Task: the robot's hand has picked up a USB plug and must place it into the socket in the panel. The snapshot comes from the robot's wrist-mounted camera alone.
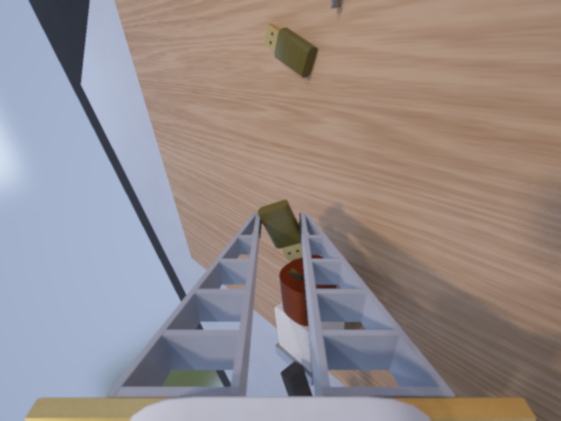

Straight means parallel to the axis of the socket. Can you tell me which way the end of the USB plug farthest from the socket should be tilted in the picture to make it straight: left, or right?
Right
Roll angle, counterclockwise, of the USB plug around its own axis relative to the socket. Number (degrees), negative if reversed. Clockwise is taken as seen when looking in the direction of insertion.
+43
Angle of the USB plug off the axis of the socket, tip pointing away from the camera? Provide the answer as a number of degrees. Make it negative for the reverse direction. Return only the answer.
+1
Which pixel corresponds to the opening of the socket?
(296, 274)
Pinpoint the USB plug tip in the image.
(297, 256)
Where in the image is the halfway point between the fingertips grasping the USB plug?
(280, 218)
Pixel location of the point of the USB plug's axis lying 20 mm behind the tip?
(284, 231)
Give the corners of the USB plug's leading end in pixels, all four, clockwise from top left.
(287, 256), (306, 251), (306, 256), (287, 261)
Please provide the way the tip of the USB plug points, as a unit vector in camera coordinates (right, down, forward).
[0.38, 0.78, 0.49]
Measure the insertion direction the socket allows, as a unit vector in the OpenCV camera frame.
[0.08, 0.85, 0.51]
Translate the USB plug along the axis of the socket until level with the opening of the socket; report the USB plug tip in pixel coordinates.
(298, 273)
